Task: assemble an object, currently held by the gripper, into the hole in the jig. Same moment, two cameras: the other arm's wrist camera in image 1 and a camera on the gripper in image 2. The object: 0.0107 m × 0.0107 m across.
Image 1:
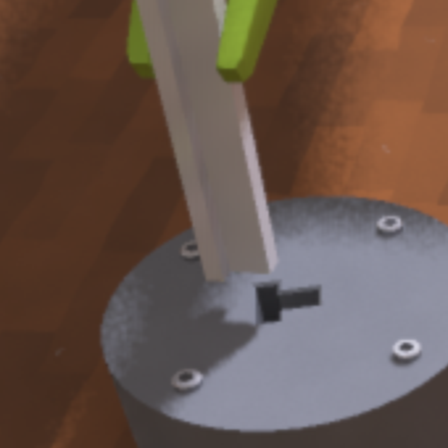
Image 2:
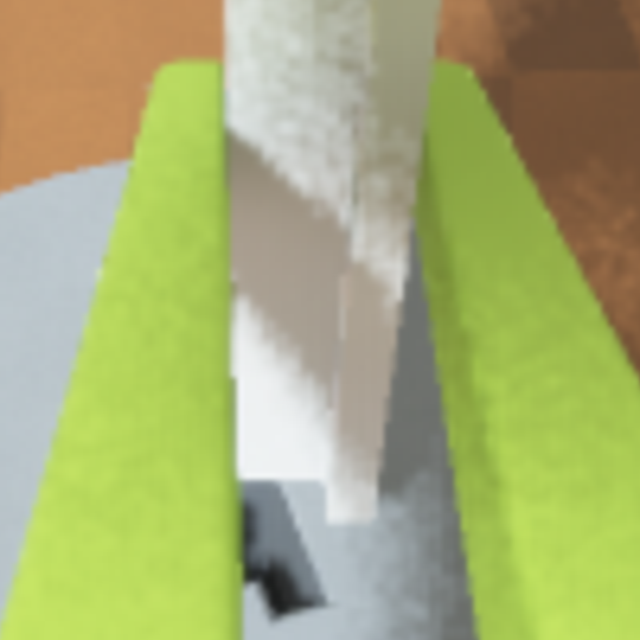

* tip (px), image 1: (246, 266)
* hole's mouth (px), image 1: (286, 299)
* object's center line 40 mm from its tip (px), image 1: (197, 51)
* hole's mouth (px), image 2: (225, 552)
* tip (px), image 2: (294, 454)
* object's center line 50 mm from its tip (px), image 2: (322, 57)
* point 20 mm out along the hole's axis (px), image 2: (230, 417)
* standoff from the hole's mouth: 9.1 mm
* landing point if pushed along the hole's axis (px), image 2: (289, 514)
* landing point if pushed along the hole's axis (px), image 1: (256, 308)
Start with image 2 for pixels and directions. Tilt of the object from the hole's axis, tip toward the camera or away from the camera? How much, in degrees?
away, 3°
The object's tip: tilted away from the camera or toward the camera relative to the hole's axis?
away
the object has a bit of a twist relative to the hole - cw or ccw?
cw
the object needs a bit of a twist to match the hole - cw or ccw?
ccw
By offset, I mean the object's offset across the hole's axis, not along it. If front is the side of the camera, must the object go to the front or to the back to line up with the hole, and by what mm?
To the front, 3.4 mm.
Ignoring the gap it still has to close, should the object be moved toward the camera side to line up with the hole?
Yes
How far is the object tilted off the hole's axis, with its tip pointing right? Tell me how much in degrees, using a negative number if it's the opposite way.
0
